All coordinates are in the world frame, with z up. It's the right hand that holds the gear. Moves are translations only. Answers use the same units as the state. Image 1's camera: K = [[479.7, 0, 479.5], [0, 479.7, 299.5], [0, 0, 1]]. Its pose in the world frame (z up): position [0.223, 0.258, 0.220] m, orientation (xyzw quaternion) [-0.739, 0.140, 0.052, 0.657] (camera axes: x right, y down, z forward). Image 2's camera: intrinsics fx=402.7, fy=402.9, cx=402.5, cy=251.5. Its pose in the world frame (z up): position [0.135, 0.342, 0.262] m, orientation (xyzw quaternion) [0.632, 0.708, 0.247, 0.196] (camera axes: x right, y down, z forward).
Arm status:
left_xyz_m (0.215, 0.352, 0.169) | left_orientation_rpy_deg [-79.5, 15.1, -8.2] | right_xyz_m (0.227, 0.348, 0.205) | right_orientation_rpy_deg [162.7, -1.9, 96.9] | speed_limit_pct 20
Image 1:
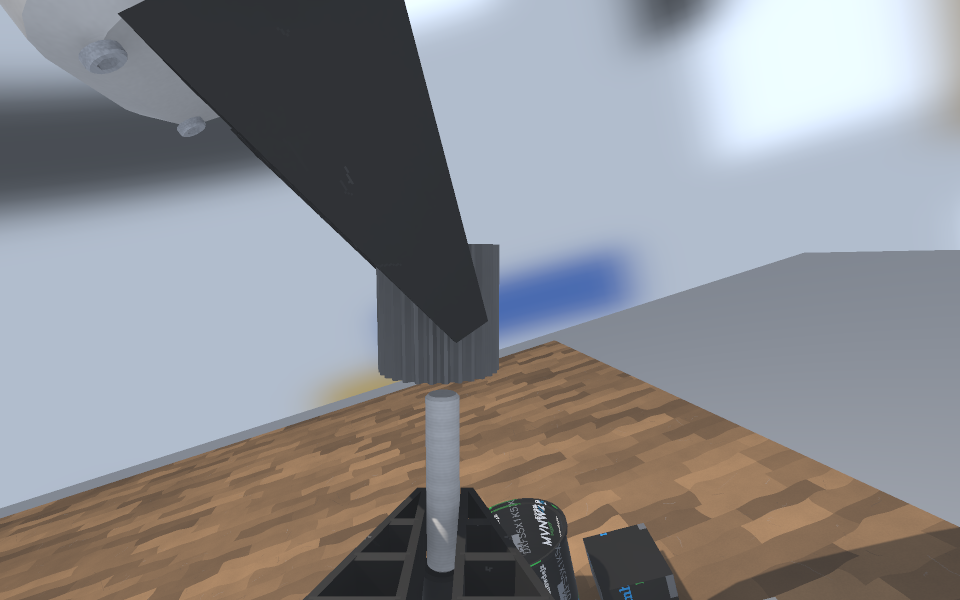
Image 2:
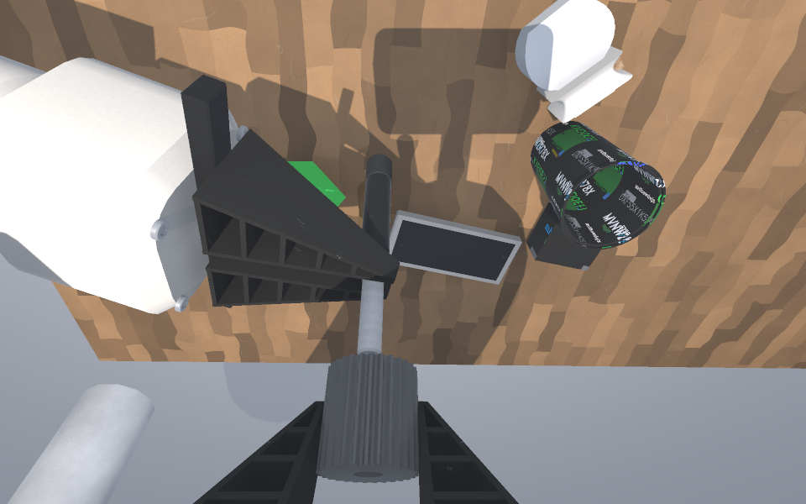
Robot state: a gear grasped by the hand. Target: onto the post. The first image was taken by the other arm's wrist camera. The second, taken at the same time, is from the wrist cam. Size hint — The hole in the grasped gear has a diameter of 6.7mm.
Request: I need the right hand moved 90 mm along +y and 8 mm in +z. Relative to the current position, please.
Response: (0.000, 0.090, 0.008)
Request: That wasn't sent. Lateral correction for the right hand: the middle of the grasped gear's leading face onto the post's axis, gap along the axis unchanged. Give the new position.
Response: (0.227, 0.347, 0.205)
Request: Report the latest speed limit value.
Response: 20%
